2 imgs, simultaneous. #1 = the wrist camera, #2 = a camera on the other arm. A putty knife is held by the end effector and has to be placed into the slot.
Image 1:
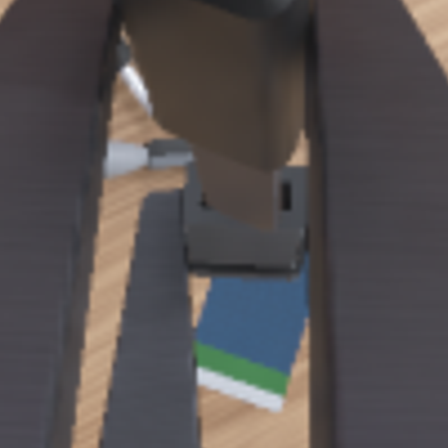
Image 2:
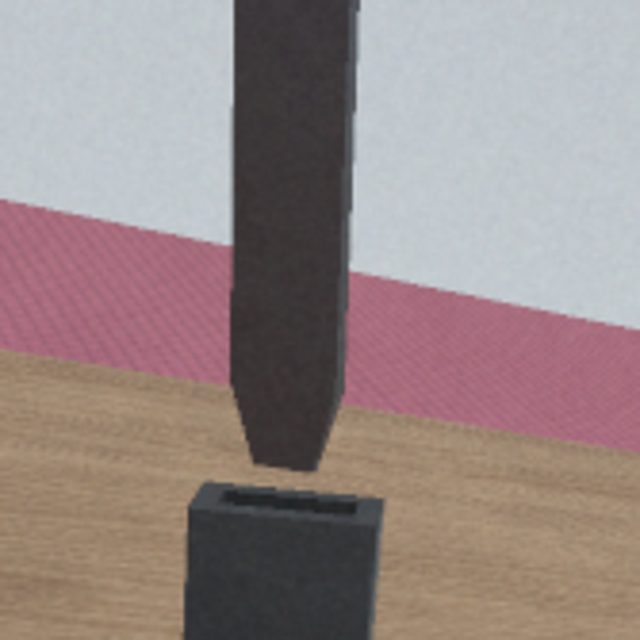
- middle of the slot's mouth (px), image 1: (245, 194)
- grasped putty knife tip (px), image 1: (244, 219)
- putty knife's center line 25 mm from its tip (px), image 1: (240, 191)
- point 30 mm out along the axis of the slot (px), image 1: (248, 157)
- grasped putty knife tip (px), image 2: (284, 468)
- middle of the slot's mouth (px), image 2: (288, 503)
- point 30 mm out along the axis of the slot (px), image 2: (307, 194)
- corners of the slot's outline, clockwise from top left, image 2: (224, 490), (358, 502), (354, 516), (216, 503)
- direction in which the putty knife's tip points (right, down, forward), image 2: [-0.02, 0.93, 0.38]
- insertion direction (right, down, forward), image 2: [-0.05, 0.92, 0.38]
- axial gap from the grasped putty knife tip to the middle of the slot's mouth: 4.9 mm
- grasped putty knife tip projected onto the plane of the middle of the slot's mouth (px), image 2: (281, 516)
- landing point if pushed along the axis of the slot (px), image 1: (244, 224)
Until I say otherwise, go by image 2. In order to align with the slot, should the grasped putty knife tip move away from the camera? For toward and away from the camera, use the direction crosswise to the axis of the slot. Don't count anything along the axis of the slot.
yes
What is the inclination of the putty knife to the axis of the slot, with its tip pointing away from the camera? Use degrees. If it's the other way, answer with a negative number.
0
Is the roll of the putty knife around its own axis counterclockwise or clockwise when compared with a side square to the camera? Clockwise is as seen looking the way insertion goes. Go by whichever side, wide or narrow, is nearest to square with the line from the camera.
clockwise
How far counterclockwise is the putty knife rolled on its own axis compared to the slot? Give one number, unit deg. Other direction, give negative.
-20
